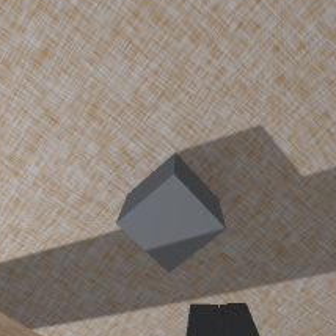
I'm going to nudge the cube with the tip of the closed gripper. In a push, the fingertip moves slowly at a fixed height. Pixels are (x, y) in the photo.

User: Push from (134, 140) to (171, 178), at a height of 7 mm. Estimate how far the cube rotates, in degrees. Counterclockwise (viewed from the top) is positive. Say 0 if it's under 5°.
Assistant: -32
